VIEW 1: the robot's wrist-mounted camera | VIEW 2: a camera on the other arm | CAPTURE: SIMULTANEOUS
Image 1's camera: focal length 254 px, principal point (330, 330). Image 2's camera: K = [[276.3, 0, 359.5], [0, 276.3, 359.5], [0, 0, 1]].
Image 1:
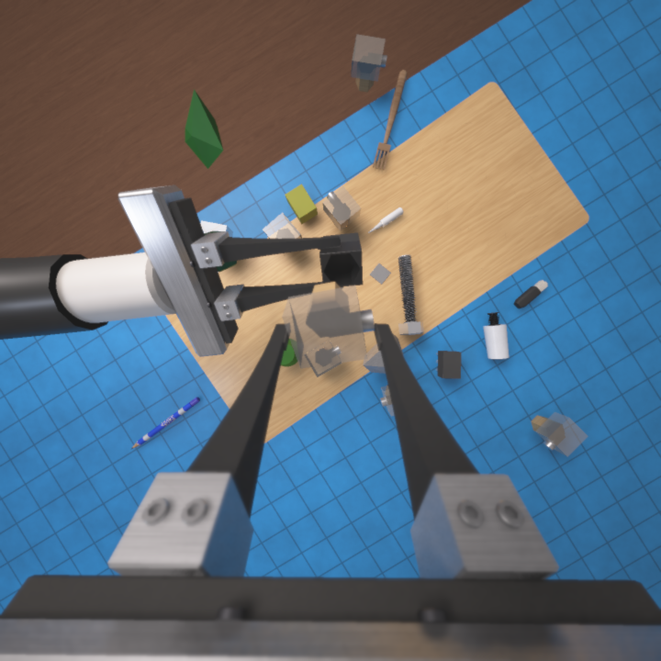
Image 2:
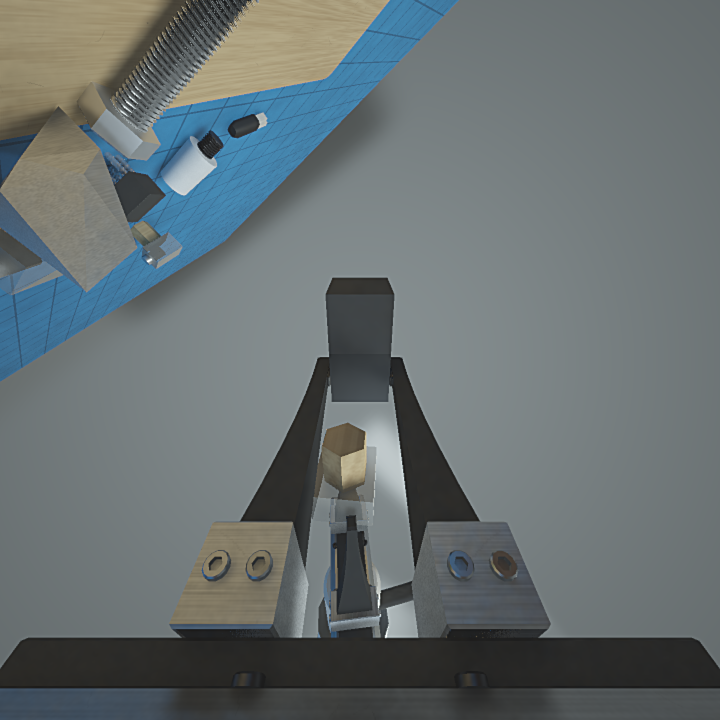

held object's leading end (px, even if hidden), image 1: (328, 298)
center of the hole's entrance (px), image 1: (341, 270)
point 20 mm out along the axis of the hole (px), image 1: (341, 280)
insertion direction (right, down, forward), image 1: [0.04, -0.56, 0.83]
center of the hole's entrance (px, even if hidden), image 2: (359, 385)
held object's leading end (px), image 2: (344, 438)
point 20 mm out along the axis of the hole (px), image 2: (359, 414)
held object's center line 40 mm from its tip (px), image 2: (346, 484)
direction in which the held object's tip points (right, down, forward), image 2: [0.00, -0.87, -0.50]
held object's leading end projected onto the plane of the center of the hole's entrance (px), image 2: (343, 395)
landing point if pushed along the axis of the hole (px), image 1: (330, 281)
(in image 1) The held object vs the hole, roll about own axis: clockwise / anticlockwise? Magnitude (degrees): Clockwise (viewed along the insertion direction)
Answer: anticlockwise, 6 deg
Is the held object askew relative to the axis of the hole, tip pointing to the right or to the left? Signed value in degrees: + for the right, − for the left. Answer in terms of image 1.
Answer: -2
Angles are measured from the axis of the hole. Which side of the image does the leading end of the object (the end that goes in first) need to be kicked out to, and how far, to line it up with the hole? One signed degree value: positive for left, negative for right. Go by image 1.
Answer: -2°
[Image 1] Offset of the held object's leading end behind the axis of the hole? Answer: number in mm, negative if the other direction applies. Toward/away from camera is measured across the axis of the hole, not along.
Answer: 9.8
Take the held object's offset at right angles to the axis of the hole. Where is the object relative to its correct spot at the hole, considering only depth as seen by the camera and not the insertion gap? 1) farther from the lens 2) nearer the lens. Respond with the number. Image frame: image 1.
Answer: 1
